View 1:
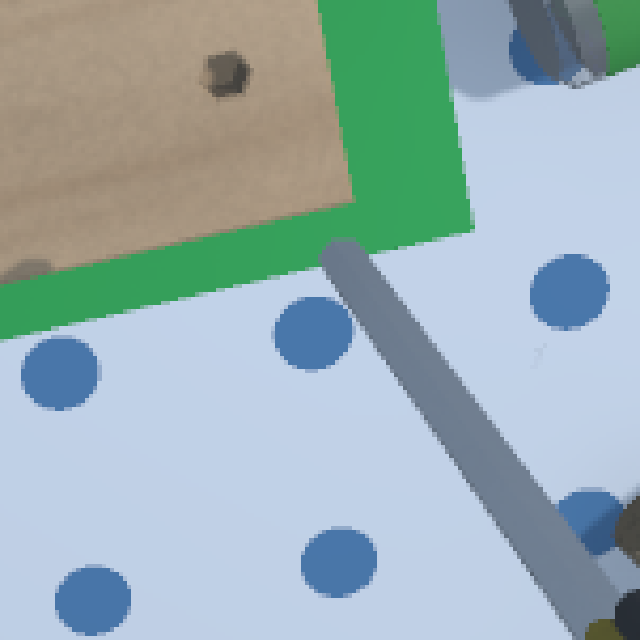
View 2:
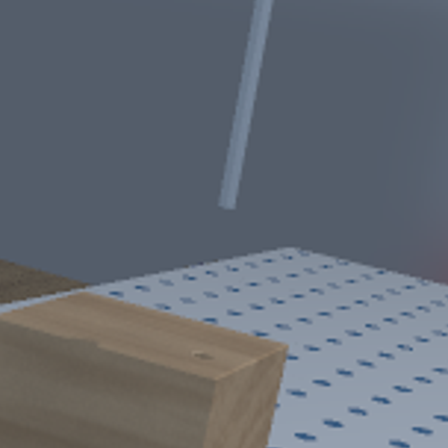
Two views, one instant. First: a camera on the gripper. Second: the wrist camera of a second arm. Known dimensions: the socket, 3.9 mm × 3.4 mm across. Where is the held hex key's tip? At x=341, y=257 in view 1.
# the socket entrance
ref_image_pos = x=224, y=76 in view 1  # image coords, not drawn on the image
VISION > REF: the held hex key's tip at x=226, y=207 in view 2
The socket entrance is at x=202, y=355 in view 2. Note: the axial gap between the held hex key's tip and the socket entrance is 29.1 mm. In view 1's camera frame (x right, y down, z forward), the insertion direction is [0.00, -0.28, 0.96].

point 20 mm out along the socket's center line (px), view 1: x=279, y=146
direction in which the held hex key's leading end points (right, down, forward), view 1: [-0.02, -0.33, 0.95]
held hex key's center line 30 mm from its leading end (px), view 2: x=258, y=34
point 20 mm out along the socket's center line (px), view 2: x=222, y=252
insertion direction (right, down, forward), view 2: [-0.14, 0.93, 0.35]
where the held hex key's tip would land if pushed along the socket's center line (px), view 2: x=196, y=361
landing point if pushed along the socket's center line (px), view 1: x=252, y=140
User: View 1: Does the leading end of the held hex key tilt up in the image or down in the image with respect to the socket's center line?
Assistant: up
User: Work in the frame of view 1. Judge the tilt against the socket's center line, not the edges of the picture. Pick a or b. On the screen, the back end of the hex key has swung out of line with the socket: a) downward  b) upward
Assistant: a
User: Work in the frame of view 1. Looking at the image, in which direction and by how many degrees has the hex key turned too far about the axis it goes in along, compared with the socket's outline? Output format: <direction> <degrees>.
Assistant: clockwise 14
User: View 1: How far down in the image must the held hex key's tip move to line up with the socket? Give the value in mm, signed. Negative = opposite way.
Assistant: -5.2
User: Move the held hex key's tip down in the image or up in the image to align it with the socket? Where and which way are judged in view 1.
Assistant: up
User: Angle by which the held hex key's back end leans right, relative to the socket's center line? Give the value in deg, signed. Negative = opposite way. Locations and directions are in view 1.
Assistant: 1
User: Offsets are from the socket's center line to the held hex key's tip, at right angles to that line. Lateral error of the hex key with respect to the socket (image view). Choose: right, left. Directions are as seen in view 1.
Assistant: Right
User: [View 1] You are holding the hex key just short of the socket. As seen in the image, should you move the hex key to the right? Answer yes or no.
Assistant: No
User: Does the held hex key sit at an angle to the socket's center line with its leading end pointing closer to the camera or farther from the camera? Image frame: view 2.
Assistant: farther
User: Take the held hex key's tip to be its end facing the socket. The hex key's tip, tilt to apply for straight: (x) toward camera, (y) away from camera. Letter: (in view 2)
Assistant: x
